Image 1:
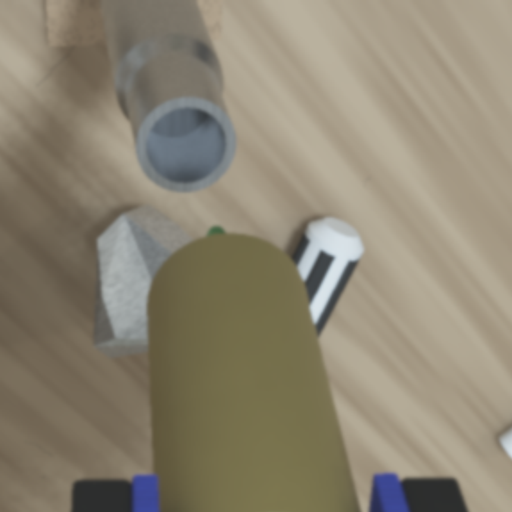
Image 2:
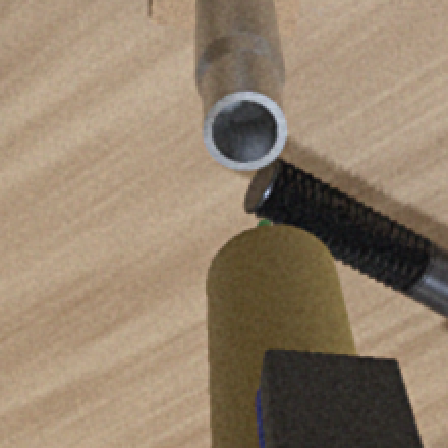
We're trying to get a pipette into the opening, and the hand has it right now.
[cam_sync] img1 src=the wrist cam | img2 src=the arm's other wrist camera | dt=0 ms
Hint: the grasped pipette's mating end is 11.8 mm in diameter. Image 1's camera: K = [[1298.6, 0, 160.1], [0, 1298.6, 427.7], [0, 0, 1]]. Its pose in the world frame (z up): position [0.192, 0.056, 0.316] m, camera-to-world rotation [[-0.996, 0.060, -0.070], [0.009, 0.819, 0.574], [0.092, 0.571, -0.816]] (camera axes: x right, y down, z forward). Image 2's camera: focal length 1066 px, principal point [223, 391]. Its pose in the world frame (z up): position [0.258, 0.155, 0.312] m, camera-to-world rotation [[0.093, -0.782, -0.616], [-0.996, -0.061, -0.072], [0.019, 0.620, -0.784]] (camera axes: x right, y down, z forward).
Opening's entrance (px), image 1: [186, 146]
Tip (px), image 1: [216, 233]
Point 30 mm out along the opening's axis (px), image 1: [208, 228]
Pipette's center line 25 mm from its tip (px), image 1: [229, 324]
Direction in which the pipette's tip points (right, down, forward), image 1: [-0.03, -0.57, 0.82]
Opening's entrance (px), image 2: [244, 132]
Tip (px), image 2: [263, 225]
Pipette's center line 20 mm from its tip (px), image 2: [271, 283]
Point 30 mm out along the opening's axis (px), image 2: [250, 207]
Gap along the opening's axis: 35.5 mm
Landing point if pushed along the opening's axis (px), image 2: [255, 134]
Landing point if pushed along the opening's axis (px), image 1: [188, 134]

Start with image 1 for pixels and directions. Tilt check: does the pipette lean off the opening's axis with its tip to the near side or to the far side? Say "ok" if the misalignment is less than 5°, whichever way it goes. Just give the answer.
ok

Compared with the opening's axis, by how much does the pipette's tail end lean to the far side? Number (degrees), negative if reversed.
-1

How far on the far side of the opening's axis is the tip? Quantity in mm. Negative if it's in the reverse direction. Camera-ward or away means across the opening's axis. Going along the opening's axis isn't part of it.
-1.9

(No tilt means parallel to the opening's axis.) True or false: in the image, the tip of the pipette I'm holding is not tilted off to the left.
True

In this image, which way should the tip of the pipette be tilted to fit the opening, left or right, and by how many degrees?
Left, 3 degrees
